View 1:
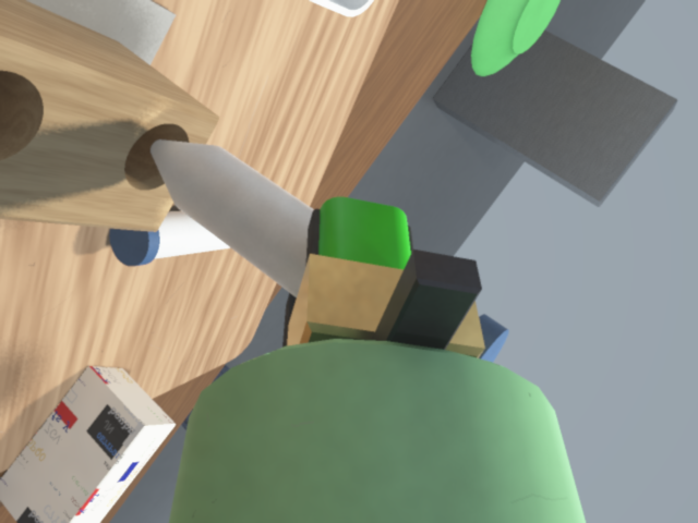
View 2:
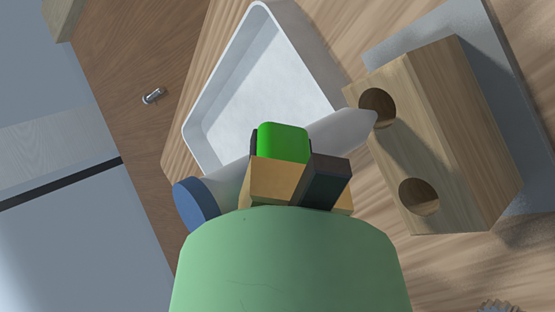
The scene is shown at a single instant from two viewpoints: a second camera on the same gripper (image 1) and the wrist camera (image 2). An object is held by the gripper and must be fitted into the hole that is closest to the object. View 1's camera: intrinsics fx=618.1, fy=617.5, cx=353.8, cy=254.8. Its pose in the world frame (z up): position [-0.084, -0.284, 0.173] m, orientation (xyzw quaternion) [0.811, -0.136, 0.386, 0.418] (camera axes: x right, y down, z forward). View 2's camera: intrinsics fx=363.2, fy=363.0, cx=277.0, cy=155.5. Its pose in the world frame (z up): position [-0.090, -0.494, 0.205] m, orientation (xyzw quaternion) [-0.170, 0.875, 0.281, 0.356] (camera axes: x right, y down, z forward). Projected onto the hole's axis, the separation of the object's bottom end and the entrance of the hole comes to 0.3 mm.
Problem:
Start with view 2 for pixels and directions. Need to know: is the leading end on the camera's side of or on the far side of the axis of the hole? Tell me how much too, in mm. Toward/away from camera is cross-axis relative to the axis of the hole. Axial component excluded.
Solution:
3.0 mm to the far side
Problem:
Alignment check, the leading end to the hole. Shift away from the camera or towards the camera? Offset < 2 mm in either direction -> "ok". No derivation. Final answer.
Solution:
towards
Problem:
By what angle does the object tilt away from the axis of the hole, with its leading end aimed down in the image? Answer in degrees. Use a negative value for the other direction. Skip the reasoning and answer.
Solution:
-0.1
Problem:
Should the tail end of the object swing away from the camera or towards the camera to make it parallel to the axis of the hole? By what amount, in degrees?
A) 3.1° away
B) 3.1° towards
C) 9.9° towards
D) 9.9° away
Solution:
B
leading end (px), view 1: (157, 147)
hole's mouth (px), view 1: (158, 157)
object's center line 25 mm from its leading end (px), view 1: (220, 192)
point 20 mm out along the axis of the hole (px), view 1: (205, 196)
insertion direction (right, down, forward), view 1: [-0.74, -0.57, 0.35]
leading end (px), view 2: (373, 115)
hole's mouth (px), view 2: (376, 108)
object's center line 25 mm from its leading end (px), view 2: (340, 132)
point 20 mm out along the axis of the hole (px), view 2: (352, 121)
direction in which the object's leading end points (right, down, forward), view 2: [0.74, -0.39, 0.54]
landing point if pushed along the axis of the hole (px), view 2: (373, 114)
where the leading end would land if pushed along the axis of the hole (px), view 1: (157, 147)
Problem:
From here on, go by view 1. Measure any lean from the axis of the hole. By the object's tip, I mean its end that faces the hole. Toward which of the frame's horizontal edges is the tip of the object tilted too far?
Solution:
Toward the bottom edge
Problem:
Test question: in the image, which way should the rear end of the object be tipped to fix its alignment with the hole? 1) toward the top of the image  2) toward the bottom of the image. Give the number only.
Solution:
2
